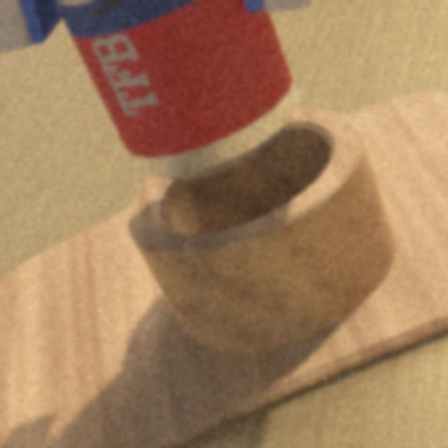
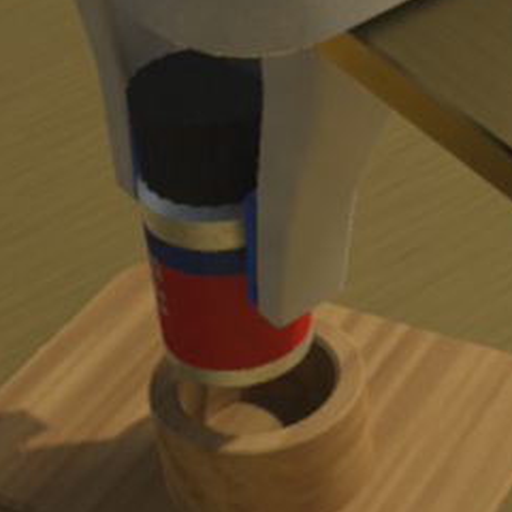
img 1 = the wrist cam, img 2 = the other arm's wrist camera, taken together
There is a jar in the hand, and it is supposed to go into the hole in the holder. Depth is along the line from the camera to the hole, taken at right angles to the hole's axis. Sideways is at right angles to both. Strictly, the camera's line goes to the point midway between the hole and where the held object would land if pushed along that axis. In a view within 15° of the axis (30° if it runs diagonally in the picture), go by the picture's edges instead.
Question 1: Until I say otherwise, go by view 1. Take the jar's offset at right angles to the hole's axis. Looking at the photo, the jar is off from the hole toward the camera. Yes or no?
Yes
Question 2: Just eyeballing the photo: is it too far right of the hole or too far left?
It's too far left.
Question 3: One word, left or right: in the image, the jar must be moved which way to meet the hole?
right
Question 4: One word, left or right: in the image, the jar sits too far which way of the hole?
left
